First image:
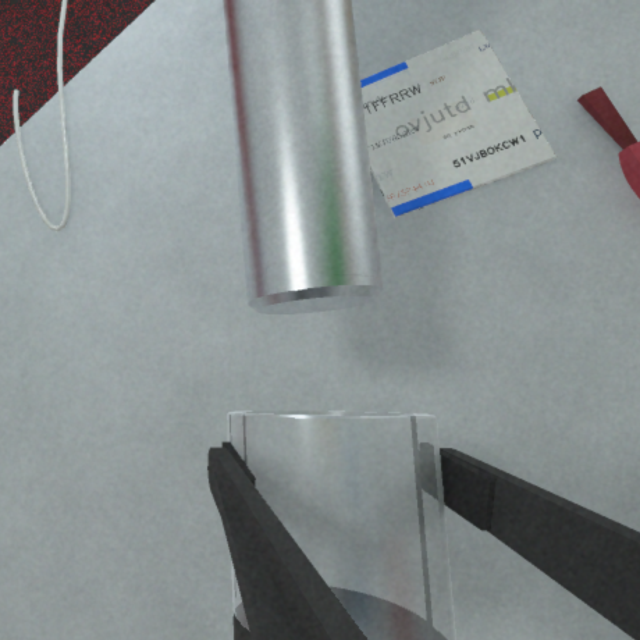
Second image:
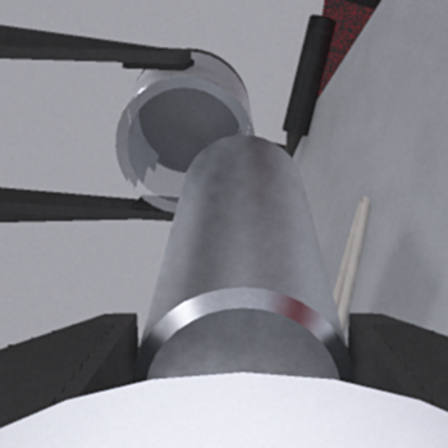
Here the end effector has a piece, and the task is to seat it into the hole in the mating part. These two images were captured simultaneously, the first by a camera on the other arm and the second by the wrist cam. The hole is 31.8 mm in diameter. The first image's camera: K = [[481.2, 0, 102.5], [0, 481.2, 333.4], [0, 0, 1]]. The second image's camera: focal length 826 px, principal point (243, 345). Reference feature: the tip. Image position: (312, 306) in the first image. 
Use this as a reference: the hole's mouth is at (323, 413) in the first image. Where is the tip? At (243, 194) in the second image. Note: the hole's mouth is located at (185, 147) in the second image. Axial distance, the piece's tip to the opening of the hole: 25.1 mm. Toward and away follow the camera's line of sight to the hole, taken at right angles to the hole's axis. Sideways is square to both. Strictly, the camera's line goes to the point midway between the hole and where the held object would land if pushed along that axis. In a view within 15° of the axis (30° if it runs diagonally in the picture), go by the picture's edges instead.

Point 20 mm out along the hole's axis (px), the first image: (317, 316)
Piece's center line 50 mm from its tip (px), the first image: (294, 111)
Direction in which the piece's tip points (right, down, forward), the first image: [0.05, 0.99, -0.11]
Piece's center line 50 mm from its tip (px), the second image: (243, 261)
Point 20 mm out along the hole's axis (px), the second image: (183, 168)
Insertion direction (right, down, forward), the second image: [-0.03, -0.47, 0.88]
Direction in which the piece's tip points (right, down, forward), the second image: [0.00, -0.42, 0.91]
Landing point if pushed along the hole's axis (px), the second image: (240, 166)
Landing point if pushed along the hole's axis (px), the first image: (318, 411)

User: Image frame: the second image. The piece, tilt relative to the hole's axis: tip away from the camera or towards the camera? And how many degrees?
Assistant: Away, 3 deg

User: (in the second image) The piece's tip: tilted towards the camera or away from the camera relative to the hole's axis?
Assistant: Away

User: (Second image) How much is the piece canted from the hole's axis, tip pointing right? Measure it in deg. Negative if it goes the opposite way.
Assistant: +2

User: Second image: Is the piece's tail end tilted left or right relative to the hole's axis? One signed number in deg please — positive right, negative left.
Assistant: -2

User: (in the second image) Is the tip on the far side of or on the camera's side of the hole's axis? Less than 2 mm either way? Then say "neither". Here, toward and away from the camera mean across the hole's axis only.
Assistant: Far side

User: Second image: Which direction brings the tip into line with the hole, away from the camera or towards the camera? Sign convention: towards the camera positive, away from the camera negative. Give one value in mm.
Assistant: +5
